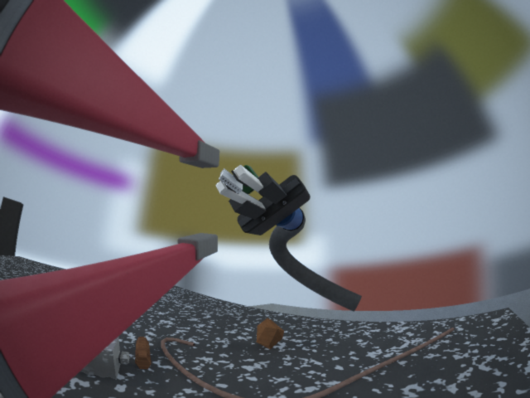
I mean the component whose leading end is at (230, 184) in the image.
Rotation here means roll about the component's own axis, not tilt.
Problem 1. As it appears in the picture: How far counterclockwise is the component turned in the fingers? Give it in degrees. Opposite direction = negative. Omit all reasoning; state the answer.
13

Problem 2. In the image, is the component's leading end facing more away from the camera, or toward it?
Toward

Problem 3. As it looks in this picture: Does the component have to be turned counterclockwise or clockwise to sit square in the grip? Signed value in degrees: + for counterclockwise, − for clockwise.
-13
